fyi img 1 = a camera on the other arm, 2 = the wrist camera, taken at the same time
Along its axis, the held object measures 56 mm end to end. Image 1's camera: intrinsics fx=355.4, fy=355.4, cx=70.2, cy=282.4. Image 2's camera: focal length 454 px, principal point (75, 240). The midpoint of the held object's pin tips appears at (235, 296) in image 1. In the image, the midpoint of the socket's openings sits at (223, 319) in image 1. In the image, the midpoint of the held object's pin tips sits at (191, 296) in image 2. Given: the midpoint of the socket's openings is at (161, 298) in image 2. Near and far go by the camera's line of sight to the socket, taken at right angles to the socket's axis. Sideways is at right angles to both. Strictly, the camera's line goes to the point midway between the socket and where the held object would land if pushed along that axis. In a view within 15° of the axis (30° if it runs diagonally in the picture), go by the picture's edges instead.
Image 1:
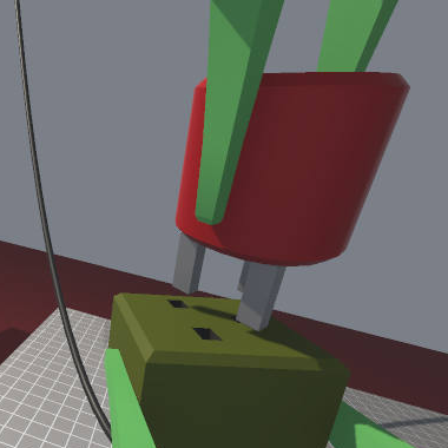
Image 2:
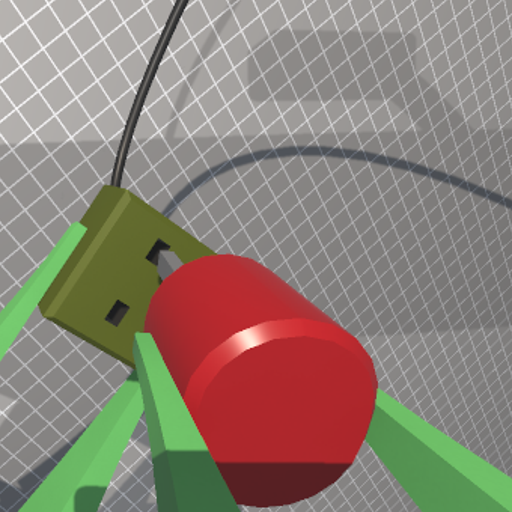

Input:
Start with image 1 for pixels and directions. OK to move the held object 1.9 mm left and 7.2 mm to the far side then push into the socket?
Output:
Not yet. That move goes the wrong way. Swing the held object's back end 12.0° to the far side, pivoting on its tip. Turn it 31.3° clockwise, as seen from its back end. Shift the held object 1.9 mm left and 7.2 mm to the near side. Then slide it straight in.
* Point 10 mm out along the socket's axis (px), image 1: (230, 285)
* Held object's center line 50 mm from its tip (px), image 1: (284, 107)
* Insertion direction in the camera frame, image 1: [-0.07, 0.96, 0.28]
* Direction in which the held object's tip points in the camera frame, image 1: [-0.01, 0.88, 0.47]
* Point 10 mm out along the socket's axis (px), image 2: (175, 308)
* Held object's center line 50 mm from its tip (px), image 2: (266, 405)
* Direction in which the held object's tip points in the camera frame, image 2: [-0.05, -0.30, 0.95]
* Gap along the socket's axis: 5.2 mm
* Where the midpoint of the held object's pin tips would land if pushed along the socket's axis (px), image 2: (183, 291)
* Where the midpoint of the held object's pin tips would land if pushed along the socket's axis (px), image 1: (232, 313)
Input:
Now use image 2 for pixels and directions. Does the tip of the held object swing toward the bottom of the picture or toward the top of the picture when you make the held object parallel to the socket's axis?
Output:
Down
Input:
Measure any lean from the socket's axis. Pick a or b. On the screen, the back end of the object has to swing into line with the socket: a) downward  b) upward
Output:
b
